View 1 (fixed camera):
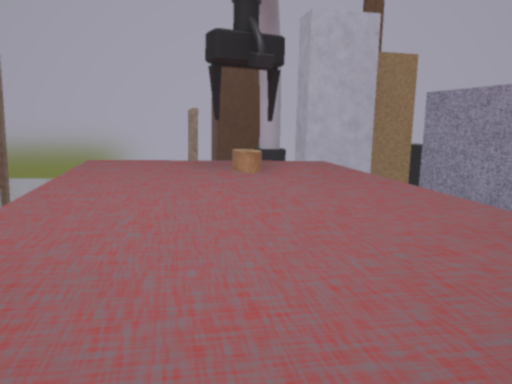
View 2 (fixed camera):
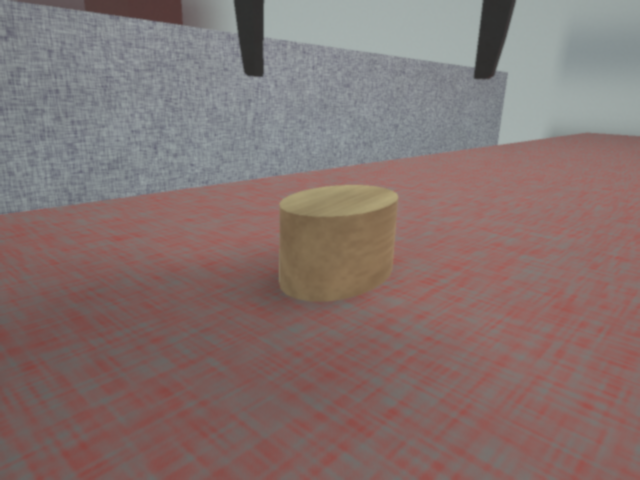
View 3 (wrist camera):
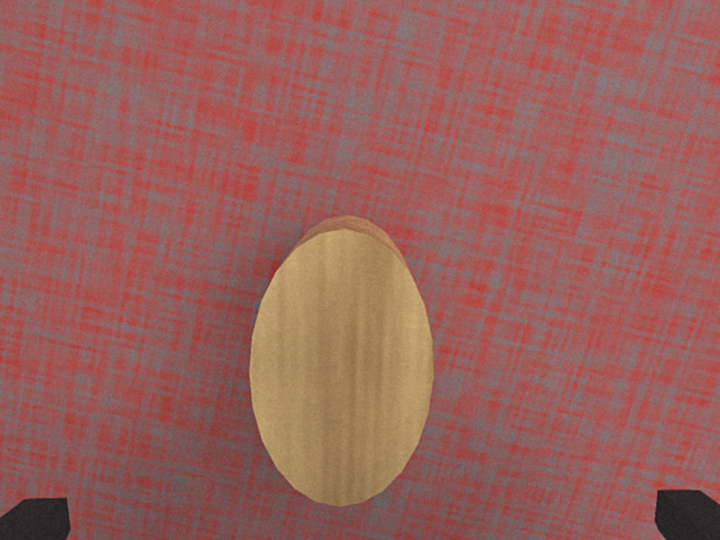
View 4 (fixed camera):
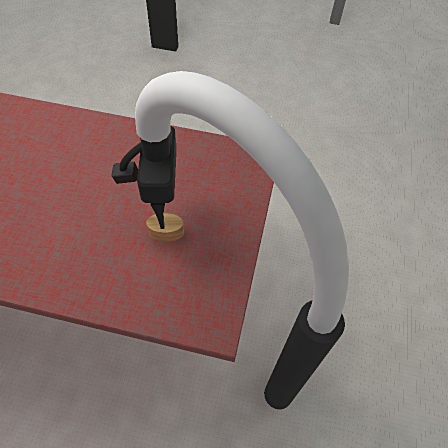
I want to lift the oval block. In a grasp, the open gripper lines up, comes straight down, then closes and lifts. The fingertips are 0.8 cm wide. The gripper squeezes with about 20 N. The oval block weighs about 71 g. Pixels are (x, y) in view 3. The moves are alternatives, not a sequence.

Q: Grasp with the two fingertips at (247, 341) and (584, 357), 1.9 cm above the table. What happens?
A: It's held firmly, and lifts cleanly.

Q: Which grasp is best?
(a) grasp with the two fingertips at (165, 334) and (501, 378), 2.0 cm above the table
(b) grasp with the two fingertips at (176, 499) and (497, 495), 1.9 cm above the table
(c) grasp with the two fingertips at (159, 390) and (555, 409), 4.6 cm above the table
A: (a)

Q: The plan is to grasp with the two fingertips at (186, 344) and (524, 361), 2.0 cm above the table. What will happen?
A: It's held firmly, and lifts cleanly.

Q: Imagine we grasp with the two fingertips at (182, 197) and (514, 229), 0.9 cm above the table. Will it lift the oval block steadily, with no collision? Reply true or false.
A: false

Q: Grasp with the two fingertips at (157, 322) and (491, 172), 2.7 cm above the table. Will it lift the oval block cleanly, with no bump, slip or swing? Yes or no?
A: No

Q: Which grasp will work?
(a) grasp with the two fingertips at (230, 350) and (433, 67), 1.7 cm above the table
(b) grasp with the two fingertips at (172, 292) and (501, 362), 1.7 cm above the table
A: (b)

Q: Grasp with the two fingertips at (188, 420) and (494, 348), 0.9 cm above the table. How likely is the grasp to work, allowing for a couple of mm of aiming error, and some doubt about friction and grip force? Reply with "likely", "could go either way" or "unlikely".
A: likely

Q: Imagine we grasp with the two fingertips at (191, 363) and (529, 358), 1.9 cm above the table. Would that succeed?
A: Yes
